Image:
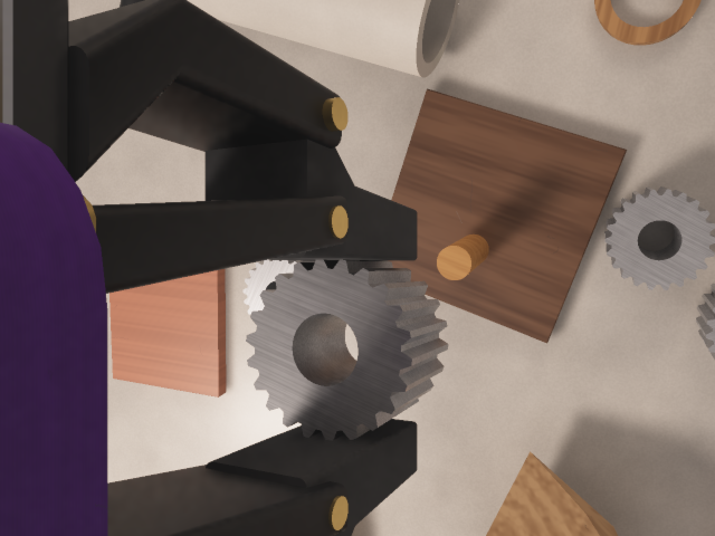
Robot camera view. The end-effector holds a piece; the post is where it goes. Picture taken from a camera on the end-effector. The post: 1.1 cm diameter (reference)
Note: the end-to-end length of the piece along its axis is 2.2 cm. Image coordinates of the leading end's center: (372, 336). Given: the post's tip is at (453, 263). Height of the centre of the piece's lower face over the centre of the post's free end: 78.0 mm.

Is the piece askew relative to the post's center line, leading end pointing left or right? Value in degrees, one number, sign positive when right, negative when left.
+3

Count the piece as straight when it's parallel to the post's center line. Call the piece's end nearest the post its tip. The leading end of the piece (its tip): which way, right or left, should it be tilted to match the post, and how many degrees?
Left, 3°

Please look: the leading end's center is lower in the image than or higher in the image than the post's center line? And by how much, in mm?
Lower, 3.4 mm

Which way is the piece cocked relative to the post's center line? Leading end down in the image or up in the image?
Down

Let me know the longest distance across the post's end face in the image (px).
35 px

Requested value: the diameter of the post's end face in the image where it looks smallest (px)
34 px

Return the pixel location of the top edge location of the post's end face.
(454, 245)

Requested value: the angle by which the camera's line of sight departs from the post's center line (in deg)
15 deg

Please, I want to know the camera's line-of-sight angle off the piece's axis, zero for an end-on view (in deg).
22 deg

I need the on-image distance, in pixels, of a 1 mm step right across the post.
3.2

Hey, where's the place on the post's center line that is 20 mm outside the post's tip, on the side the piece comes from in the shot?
(439, 273)

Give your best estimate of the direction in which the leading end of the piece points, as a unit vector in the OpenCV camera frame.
[0.39, 0.00, 0.92]

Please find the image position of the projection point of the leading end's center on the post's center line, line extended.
(372, 320)

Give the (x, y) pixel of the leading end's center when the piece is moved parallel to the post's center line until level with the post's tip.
(454, 273)

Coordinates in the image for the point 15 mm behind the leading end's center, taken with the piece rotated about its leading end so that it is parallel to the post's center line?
(345, 357)
